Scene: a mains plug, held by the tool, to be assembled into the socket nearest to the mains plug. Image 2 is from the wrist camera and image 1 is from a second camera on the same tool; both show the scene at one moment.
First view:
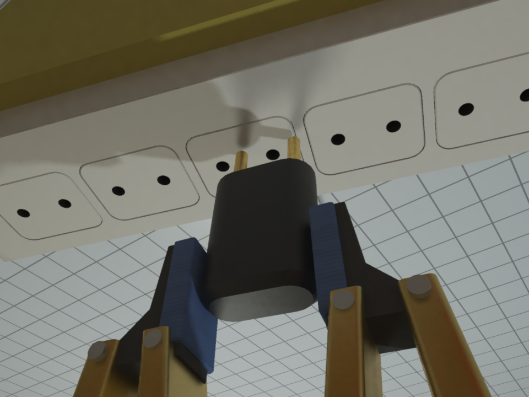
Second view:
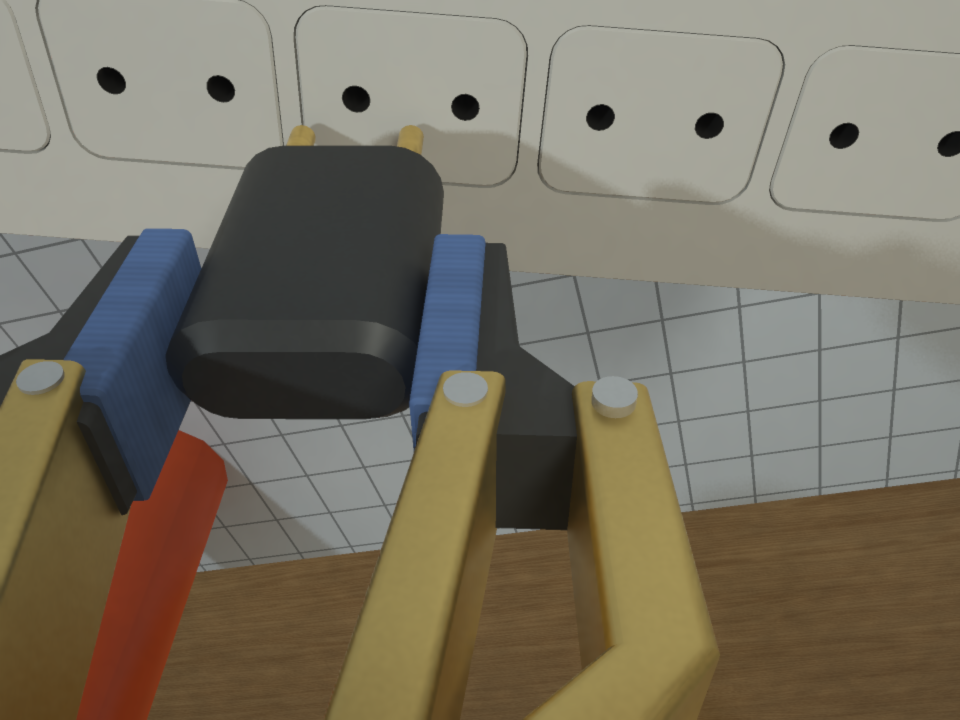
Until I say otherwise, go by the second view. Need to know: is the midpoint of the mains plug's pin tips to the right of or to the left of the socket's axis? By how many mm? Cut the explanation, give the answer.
left, 7.3 mm
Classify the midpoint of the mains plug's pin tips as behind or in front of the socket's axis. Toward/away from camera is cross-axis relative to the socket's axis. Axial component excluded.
behind
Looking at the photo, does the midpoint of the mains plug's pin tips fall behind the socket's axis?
yes
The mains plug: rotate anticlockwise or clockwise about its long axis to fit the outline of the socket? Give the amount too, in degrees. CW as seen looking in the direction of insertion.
clockwise, 4°
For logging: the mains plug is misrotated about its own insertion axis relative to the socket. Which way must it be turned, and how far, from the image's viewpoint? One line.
clockwise 4 degrees
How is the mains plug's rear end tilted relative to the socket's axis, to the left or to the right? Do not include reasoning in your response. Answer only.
right
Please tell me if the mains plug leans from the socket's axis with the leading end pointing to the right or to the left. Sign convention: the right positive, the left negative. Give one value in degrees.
-2
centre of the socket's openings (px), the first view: (247, 160)
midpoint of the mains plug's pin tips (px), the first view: (267, 147)
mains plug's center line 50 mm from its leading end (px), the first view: (262, 262)
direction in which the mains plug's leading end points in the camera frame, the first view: [0.03, -0.69, 0.72]
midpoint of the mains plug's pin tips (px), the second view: (357, 135)
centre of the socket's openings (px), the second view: (410, 103)
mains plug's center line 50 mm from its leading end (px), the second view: (311, 317)
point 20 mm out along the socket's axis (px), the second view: (396, 160)
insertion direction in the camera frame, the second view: [0.05, -0.67, 0.74]
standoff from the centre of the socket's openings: 2.6 mm
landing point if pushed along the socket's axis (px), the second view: (359, 128)
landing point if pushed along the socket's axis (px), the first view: (267, 143)
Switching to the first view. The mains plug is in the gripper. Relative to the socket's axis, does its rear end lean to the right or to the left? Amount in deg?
left, 2°
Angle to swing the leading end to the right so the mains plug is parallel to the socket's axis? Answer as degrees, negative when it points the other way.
-2
